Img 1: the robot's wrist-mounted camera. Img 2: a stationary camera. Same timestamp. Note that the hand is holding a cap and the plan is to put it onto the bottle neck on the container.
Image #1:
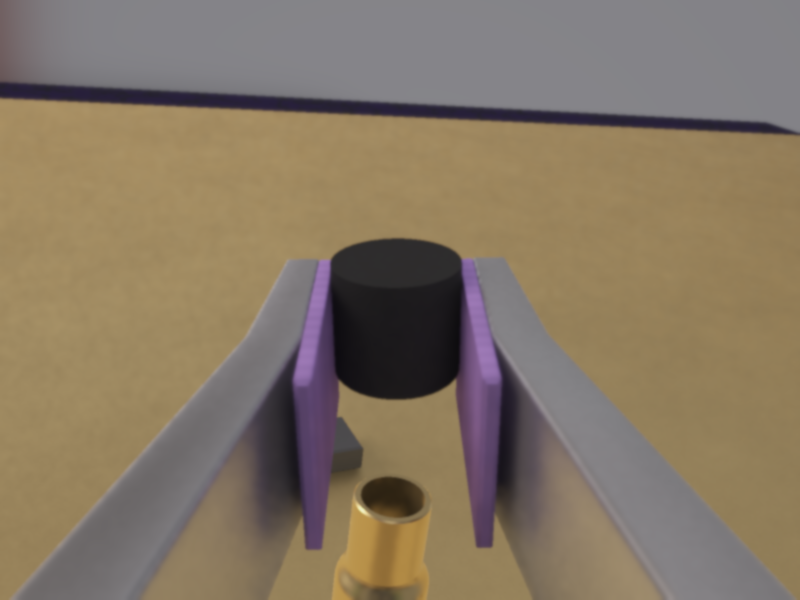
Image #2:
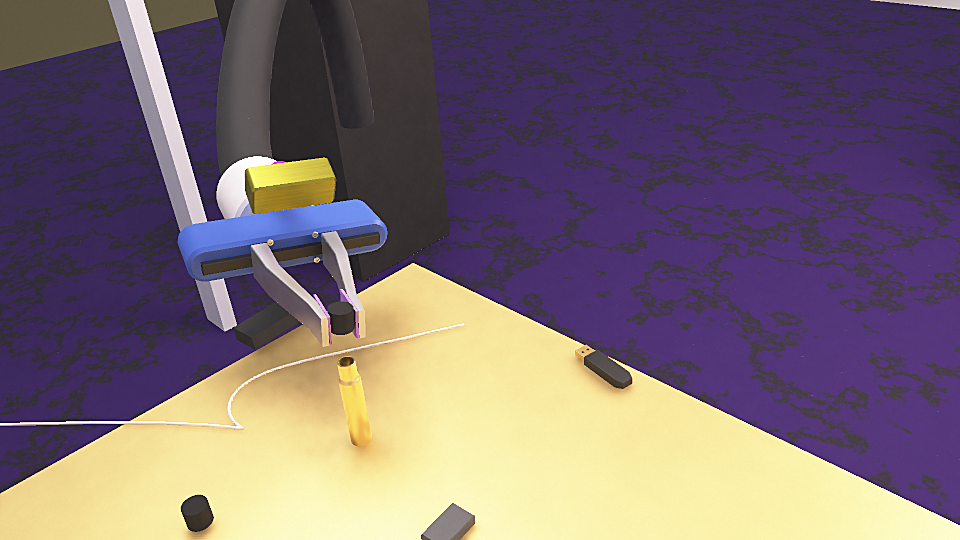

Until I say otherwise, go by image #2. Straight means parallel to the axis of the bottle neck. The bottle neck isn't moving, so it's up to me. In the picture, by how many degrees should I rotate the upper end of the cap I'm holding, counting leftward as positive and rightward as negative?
7°

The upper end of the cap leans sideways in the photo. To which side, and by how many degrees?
Right, 7°

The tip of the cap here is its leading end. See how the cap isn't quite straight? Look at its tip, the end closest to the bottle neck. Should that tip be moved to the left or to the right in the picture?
Right

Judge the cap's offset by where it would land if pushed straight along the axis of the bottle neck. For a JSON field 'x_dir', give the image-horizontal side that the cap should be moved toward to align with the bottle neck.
left

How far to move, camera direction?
4 mm toward the camera.

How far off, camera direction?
4 mm too far from the camera.

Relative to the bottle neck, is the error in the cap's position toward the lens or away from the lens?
Away from the lens

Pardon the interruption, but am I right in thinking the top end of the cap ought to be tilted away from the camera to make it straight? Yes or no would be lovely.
No

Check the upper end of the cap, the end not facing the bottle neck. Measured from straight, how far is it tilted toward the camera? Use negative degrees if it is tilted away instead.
-2°

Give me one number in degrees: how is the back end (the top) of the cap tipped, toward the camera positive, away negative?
-2°
